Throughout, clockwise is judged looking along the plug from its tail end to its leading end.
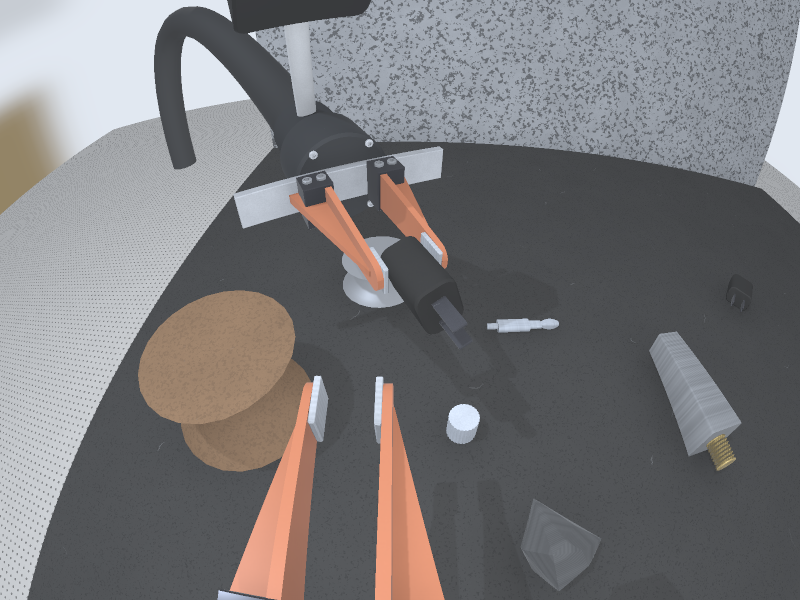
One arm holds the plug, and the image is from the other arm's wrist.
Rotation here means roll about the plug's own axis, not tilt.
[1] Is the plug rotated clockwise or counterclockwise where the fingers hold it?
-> clockwise
